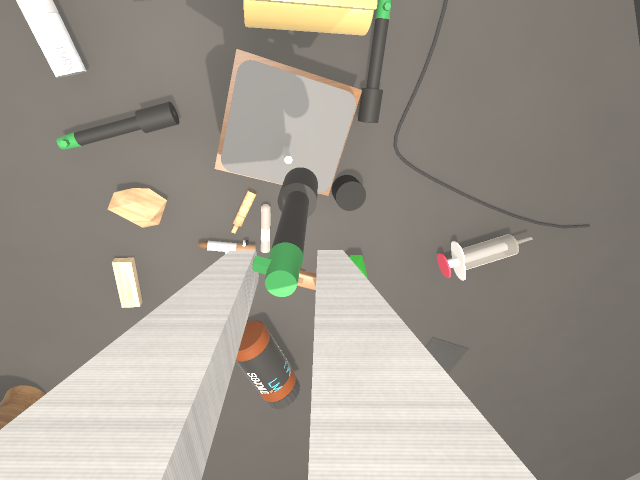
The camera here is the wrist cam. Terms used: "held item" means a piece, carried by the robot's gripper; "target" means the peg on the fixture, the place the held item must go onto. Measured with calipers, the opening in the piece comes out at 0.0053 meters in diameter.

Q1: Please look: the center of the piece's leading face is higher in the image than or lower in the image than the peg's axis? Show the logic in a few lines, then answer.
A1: Leading end at (300, 183), peg at (288, 160)
Gap along the axis ≈ 56.3 mm
Pushed straight on, it lands at (291, 156)
Its miss has a component of 3.9 px up in the image
Scale that way ≈ 1.6 px/mm
Offset = 3.9 / 1.6 = 2.4 mm
So: higher
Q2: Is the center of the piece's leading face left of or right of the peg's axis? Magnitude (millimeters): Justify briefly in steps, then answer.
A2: Leading end at (300, 183), peg at (288, 160)
Gap along the axis ≈ 56.3 mm
Pushed straight on, it lands at (291, 156)
Its miss has a component of 3.4 px right
Scale that way ≈ 1.62 px/mm
Offset = 3.4 / 1.62 = 2.1 mm
So: 2.1 mm right
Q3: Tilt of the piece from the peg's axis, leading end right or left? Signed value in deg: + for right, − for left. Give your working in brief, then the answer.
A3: Leading end at (300, 183)
50 mm back along its center line: (291, 229)
If it were straight, that would be at (316, 228)
The difference has a component of 24.3 px left
At about 2.94 px/mm, that's 24.3 / 2.94 = 8.3 mm
Its rear end leans asin(8.3 / 50) = 10° that way, so its leading end points right
So: 10
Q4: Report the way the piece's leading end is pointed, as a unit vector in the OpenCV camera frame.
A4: [0.02, -0.43, 0.90]
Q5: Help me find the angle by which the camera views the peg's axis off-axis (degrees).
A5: 14
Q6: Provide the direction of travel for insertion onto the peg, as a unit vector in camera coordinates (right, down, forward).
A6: [-0.15, -0.42, 0.90]
